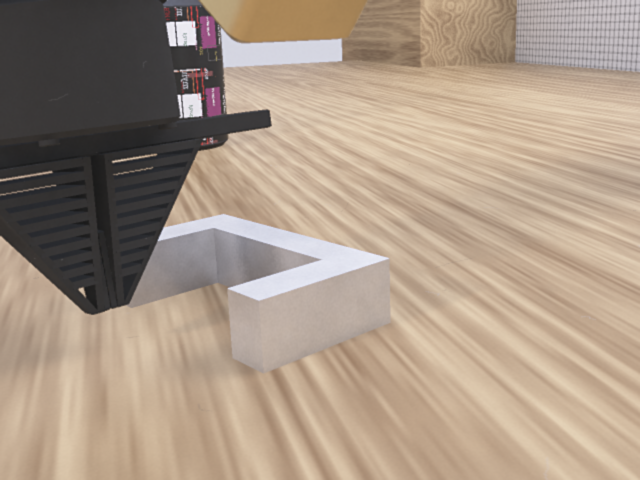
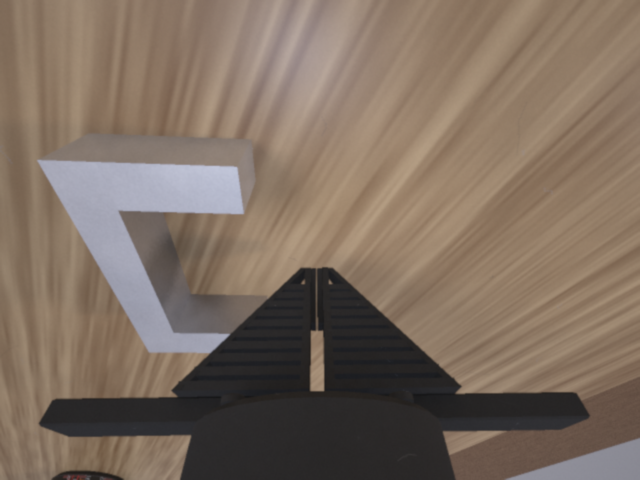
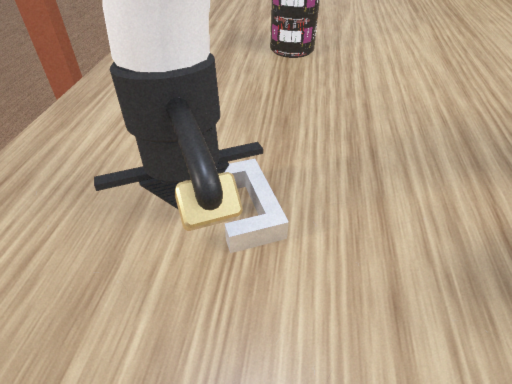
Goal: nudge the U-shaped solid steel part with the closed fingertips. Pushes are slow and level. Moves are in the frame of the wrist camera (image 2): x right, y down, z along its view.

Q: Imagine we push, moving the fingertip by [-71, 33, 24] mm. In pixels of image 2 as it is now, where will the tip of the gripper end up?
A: [163, 337]

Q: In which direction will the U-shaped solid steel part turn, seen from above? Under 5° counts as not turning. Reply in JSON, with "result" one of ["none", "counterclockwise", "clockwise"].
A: {"result": "clockwise"}

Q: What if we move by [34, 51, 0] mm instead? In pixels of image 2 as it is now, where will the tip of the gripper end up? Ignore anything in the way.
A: [408, 408]

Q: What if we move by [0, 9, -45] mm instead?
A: [314, 336]

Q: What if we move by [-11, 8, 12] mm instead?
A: [291, 287]
